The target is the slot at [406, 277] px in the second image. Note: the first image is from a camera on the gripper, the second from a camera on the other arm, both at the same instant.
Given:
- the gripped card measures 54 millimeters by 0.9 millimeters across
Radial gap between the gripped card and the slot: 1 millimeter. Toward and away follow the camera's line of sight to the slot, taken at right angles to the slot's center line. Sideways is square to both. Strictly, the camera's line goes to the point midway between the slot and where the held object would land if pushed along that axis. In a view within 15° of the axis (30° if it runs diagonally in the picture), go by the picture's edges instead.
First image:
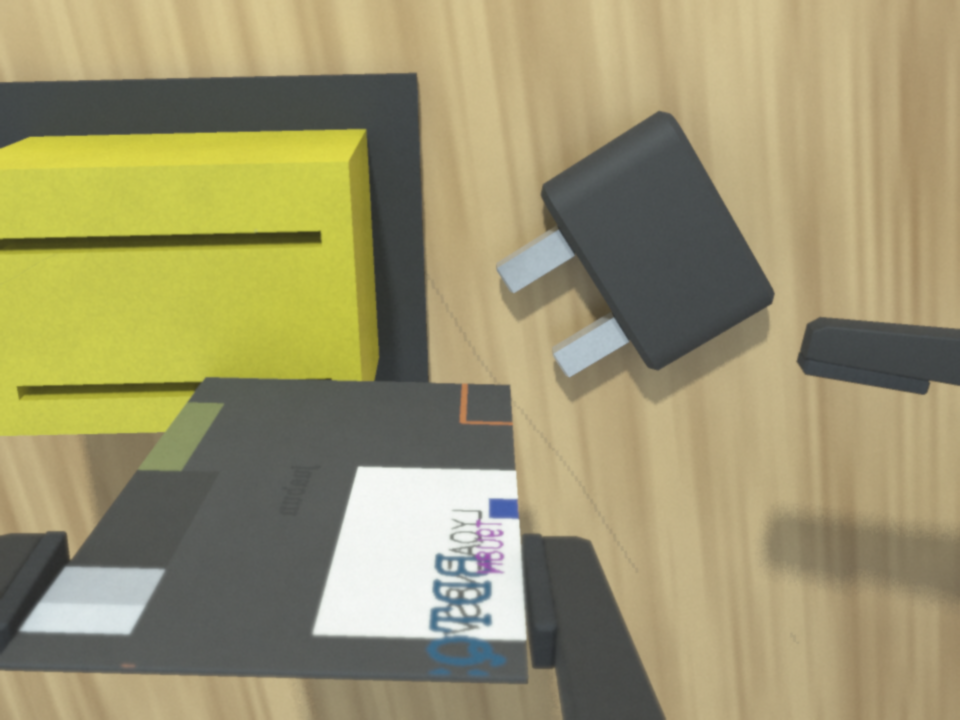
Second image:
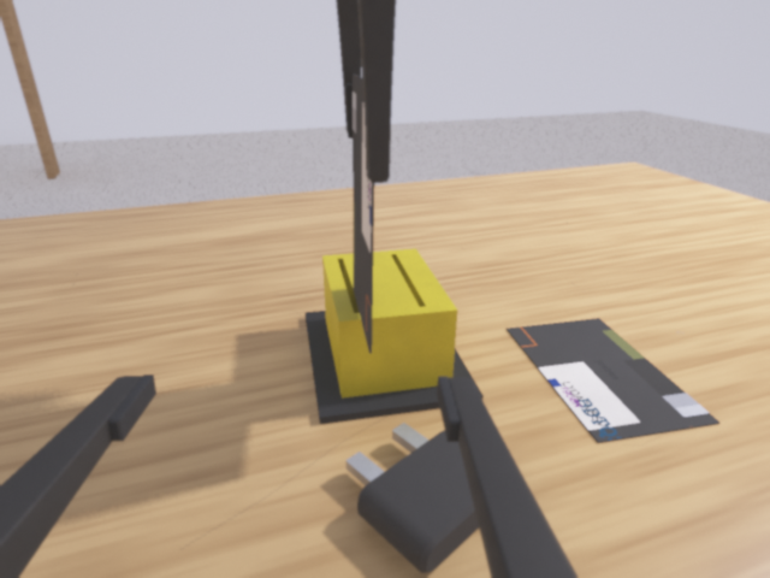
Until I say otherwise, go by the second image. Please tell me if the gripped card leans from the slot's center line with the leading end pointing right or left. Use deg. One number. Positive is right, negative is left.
-1
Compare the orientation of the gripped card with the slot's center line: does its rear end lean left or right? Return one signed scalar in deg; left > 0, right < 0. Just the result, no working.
-1
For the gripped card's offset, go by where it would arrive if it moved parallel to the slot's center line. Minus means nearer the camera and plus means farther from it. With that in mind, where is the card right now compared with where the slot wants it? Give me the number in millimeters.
-37.3 mm
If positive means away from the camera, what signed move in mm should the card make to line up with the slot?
+37.3 mm
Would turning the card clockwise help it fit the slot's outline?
No.
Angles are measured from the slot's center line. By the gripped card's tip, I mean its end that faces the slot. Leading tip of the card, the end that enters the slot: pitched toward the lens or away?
Toward the lens
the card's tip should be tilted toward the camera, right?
no
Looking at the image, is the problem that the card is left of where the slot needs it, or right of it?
It's left of it.
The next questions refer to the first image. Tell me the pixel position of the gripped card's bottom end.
(358, 382)
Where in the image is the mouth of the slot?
(156, 242)
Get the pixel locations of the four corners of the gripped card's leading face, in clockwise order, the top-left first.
(213, 376), (502, 384), (502, 388), (214, 381)
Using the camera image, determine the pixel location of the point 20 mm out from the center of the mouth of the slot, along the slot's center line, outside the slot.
(121, 275)
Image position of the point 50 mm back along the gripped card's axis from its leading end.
(315, 511)
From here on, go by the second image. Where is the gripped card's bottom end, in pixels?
(361, 316)
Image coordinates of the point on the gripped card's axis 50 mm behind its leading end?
(362, 189)
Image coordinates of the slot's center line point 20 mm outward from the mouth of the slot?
(407, 236)
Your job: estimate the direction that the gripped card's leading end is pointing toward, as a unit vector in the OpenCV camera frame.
[-0.02, 0.91, 0.42]
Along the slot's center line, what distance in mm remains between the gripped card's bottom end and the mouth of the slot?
0.8 mm
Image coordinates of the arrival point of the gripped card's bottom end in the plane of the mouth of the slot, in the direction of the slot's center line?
(361, 318)
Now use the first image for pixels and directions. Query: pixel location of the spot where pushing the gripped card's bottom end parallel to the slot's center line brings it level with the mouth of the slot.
(358, 381)
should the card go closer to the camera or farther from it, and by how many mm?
closer to the camera, 4.3 mm
